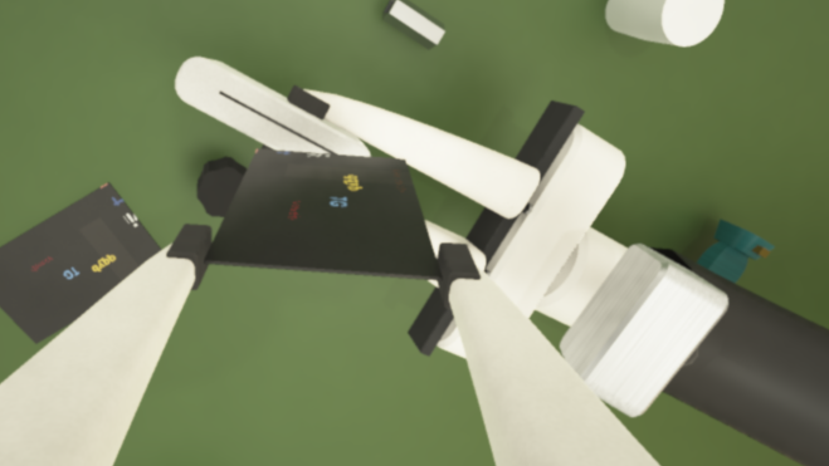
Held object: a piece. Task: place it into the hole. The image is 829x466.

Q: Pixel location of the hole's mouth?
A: (286, 128)
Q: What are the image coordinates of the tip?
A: (331, 154)
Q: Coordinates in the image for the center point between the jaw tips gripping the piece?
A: (324, 250)
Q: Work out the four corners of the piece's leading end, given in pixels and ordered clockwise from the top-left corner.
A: (261, 148), (401, 158), (401, 160), (261, 150)
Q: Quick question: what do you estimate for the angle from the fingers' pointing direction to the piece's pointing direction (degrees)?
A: 0
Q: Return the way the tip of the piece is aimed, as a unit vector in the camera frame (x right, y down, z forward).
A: [0.03, -0.41, 0.91]
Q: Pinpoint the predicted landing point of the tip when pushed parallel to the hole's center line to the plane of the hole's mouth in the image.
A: (330, 153)
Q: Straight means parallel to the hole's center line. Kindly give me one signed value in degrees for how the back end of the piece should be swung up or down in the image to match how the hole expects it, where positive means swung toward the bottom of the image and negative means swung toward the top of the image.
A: -10°
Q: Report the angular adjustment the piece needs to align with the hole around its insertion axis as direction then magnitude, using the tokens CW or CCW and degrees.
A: CW 25
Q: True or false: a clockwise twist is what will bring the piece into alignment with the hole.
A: True
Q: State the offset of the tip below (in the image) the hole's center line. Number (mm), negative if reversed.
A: 9.3
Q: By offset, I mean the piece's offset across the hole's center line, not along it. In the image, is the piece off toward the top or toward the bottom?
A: Bottom
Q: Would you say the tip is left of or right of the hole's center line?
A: right
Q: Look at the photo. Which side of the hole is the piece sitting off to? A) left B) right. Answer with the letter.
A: B
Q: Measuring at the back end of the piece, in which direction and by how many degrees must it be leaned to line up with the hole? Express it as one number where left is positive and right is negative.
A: -3°
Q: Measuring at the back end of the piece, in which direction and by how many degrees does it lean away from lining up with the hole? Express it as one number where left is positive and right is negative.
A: +3°
